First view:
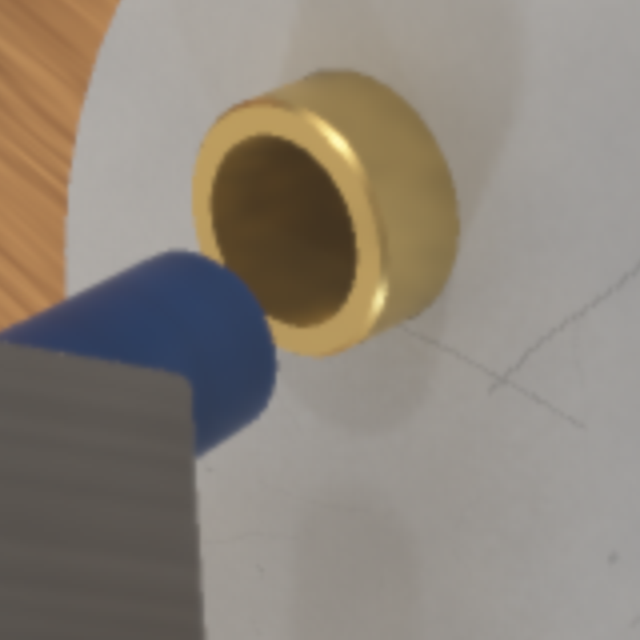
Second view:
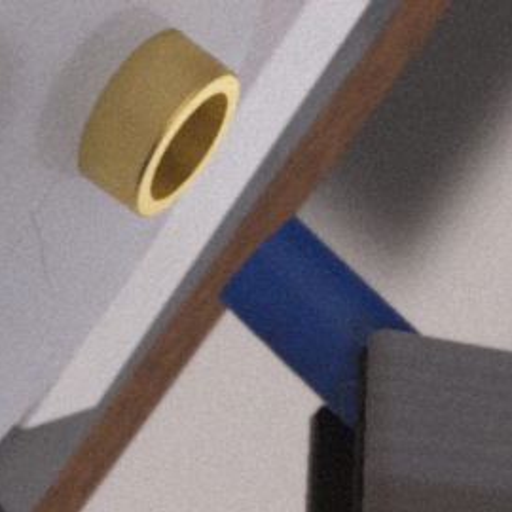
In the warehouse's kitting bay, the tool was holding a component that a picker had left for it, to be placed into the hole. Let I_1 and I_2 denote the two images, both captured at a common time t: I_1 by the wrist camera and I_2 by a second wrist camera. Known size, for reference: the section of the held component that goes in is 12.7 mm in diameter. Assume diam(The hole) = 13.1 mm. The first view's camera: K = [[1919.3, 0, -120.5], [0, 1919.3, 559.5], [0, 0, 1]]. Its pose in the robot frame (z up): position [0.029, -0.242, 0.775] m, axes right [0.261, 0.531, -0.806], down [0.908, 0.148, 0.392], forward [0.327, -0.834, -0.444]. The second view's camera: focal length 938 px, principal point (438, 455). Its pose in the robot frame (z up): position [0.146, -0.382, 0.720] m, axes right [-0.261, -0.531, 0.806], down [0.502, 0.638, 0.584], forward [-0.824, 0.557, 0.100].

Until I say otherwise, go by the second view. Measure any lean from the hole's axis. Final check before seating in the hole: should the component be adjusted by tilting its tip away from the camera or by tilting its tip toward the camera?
It should be adjusted by tilting its tip 4° away from the camera.

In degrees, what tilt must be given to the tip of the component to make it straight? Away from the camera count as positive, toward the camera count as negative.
+4°

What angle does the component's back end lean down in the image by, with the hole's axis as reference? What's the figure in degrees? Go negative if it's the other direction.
8

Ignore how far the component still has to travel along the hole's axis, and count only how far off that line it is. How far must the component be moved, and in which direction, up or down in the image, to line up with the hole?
5.0 mm up

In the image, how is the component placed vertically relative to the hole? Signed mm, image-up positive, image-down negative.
-5.0 mm

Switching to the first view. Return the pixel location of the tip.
(196, 343)

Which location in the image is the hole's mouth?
(281, 232)

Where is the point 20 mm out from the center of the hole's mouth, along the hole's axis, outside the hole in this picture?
(45, 337)

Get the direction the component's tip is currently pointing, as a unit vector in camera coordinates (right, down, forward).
[0.71, -0.42, 0.56]

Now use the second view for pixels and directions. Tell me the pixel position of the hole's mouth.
(189, 147)

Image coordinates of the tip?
(257, 257)

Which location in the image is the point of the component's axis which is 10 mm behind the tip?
(328, 325)

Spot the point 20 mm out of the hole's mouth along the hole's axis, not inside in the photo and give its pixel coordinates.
(349, 265)

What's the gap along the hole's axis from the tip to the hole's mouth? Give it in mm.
12.0 mm

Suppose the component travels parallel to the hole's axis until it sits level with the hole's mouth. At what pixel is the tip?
(160, 186)

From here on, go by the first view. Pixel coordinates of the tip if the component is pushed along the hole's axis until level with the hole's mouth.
(334, 278)
